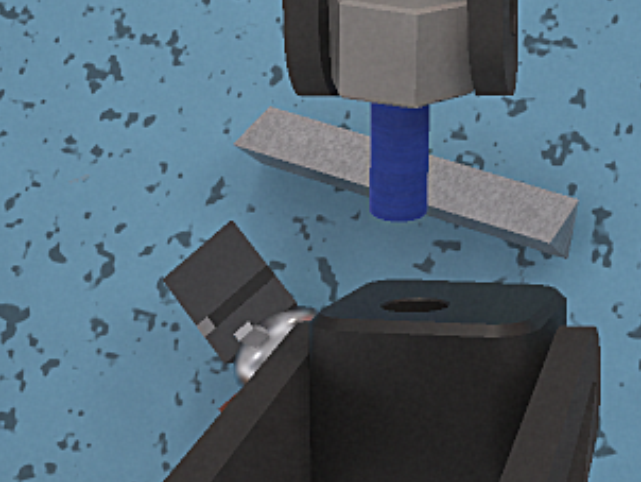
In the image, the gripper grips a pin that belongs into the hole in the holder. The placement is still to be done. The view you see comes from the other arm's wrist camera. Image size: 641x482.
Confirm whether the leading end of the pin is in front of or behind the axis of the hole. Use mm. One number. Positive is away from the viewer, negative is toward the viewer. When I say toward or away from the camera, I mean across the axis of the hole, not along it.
+22.2

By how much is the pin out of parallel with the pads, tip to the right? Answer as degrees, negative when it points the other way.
-6

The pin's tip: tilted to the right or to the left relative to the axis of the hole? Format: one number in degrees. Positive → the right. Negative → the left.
-1

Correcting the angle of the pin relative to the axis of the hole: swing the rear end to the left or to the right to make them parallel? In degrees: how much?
left, 1°

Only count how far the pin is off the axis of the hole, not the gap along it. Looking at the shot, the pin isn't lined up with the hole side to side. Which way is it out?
Left

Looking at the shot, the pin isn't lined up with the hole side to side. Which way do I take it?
Right

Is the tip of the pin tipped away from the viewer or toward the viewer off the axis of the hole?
away

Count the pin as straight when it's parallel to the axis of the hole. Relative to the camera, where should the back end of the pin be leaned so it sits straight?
Away from the camera

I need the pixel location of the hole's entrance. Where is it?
x=415, y=305

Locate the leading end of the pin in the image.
x=398, y=210

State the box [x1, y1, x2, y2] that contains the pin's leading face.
[369, 198, 427, 221]

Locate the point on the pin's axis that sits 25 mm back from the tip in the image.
x=401, y=31

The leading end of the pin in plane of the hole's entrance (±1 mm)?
no

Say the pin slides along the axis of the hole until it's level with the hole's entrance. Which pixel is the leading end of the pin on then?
x=398, y=270

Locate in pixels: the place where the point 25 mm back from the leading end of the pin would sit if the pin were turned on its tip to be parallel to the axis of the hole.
x=397, y=22

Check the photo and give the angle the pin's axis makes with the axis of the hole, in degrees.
16°
